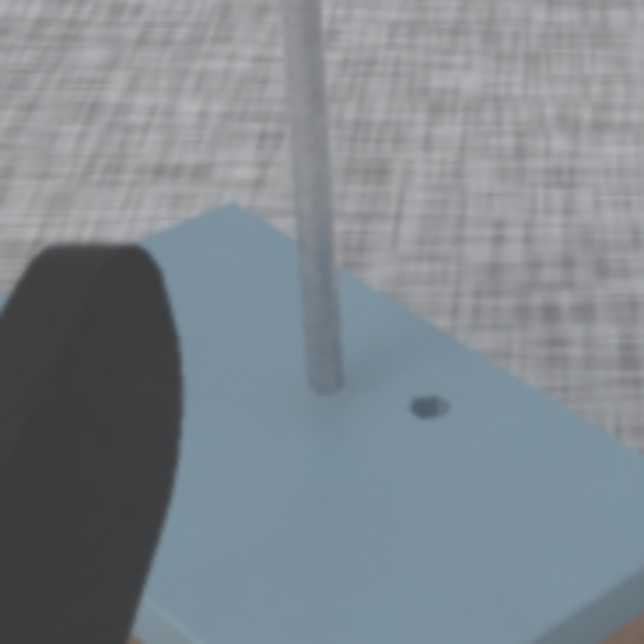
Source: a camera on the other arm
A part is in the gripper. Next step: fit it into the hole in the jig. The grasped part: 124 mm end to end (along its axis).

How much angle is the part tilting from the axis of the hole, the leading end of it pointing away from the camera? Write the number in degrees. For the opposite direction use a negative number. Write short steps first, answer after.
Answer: If it were straight, the part would be seen about 55° from end-on
It's seen about 55° from end-on
Its top leans 55 - 55 = 0°
Final answer: 0
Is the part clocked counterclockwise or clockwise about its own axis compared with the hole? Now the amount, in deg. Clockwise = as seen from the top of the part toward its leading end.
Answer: Can't tell exactly from this view: somewhere between 10° clockwise and 29° counterclockwise. I'd look again from closer, or from another side.
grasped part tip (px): x=326, y=387
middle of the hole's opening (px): x=430, y=404
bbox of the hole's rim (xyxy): [409, 392, 450, 416]
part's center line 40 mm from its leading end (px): x=304, y=64
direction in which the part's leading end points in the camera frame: [-0.07, 0.86, 0.50]
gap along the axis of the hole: 1.7 mm
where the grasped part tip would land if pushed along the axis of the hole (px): x=327, y=400
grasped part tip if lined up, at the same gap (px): x=429, y=392
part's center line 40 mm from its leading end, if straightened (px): x=304, y=64
